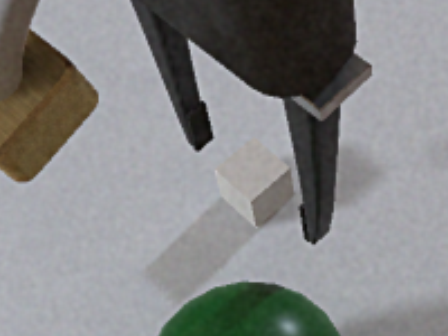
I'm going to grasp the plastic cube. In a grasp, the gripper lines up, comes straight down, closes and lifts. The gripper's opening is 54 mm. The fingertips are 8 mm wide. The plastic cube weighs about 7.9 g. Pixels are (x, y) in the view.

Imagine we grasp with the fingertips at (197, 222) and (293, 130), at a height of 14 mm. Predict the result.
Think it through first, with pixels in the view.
Way in: clear.
The fingers overlap it by 6 mm from their tips.
Width at the pads: 20 mm
Once gripped, the pads press on it head-on.
Weight: about 7.9 g
Center of mass: (255, 182), 3 mm horizontally from the middle of where it's gripped
The pads can hold that.
Answer: It's held firmly, and lifts cleanly.
